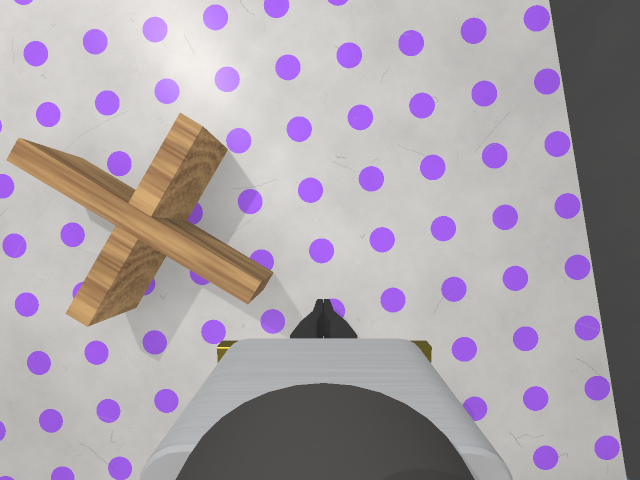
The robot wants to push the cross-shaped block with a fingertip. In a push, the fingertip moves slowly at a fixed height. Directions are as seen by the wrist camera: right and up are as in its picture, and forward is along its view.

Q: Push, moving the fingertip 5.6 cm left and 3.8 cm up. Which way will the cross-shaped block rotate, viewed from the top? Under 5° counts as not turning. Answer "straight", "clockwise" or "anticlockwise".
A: straight

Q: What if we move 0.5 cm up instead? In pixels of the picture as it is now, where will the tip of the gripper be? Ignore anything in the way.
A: (323, 306)
